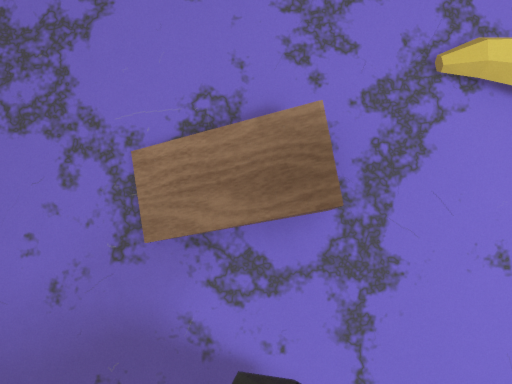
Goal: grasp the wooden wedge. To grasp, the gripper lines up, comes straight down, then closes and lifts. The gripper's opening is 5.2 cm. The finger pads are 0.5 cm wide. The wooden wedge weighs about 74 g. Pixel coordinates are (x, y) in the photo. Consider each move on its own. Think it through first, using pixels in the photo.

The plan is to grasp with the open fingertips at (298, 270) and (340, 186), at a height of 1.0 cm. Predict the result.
Way in: clear.
The fingers overlap it by 2.9 cm from their tips.
They meet a corner or a slope.
That's too steep for friction to hold.
Answer: It slips out as the fingers close.

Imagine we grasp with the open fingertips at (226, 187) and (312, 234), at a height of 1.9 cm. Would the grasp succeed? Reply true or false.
Way in: a finger hits the wooden wedge at (227, 183).
Answer: false
